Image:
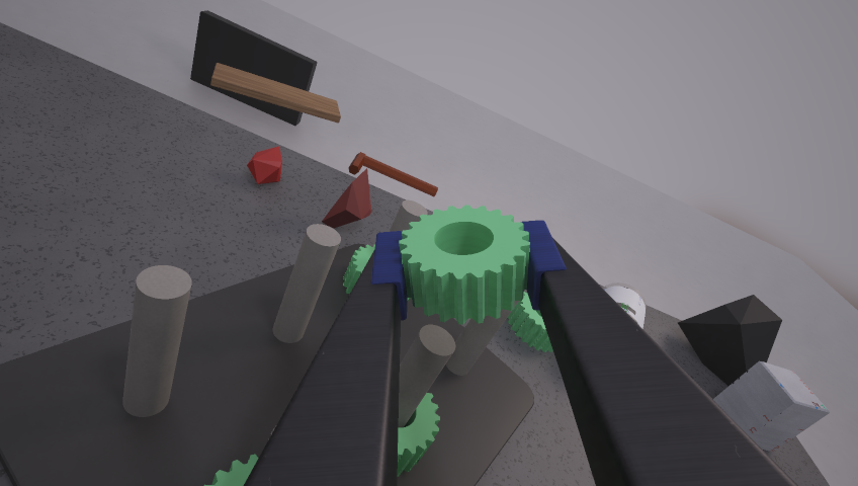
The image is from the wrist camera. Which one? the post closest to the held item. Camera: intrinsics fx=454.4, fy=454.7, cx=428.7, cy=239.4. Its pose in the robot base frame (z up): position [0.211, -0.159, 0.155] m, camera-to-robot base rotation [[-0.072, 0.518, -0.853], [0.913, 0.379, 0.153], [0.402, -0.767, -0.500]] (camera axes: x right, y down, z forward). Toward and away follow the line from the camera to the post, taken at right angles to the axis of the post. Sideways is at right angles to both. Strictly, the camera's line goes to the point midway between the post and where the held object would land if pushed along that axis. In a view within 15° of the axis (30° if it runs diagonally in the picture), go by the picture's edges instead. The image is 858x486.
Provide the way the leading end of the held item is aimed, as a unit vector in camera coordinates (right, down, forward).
[0.07, 0.82, 0.56]
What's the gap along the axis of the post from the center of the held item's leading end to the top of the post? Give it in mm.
25.0 mm
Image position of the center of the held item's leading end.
[465, 280]
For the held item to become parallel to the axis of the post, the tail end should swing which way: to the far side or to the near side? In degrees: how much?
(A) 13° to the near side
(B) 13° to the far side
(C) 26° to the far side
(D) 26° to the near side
B
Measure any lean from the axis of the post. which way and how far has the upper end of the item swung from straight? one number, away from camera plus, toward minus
-13°
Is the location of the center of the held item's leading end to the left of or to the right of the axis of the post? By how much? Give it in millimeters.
2.3 mm left
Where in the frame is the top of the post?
[437, 339]
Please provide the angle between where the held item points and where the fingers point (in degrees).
90
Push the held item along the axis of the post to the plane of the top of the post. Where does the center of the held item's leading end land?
[430, 337]
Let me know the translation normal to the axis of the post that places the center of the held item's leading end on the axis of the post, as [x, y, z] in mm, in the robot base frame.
[-0.1, 2.4, 0.0]
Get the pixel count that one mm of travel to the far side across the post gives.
2.0
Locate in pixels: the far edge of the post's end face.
[444, 329]
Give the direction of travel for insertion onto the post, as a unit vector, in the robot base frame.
[0.00, 0.00, -1.00]
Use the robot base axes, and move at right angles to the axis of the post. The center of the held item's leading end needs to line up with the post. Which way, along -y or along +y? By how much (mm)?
2.4 mm +y
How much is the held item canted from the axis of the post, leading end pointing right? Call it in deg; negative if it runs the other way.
25
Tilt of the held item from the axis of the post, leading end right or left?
Right
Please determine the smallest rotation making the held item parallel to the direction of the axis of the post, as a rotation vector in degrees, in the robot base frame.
[-28, -3, 0]
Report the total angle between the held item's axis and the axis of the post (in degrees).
28
